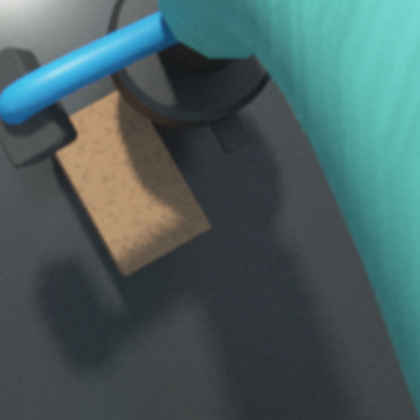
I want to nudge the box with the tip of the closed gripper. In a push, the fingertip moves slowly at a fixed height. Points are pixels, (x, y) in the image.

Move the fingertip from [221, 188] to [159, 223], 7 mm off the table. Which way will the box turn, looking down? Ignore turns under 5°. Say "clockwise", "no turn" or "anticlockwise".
clockwise
